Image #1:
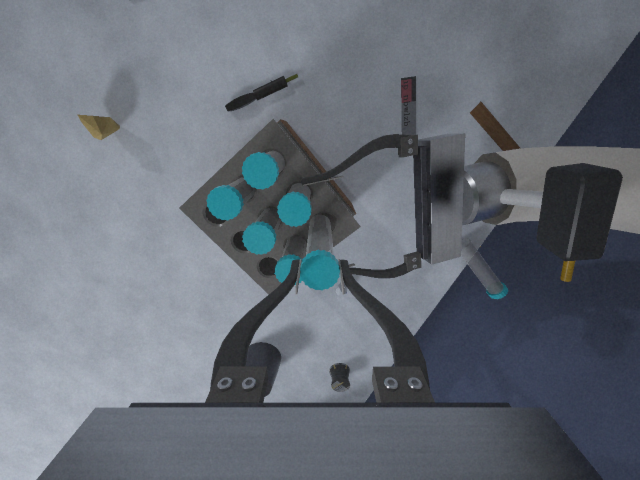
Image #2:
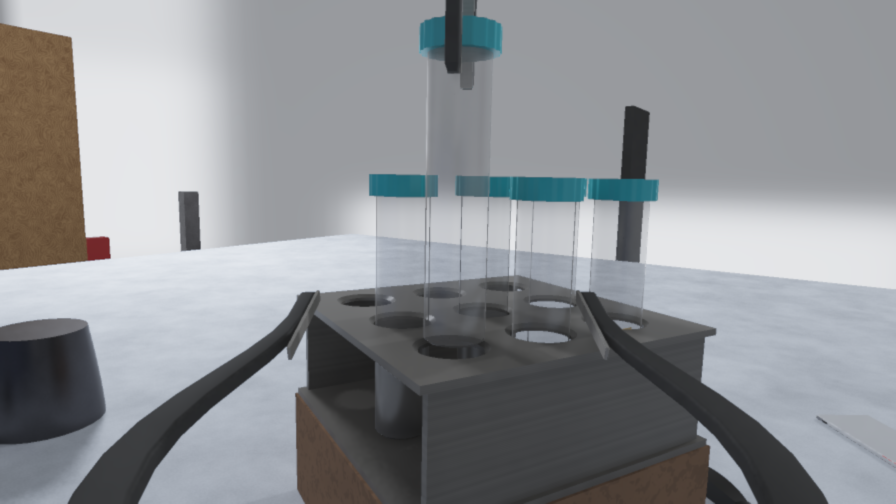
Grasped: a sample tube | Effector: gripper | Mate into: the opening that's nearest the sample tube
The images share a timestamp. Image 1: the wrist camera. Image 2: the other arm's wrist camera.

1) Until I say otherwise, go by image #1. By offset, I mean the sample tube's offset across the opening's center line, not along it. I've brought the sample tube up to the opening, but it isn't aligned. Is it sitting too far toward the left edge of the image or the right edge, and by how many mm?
The left edge, 4 mm

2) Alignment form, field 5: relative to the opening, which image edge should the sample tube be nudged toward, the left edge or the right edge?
Right edge
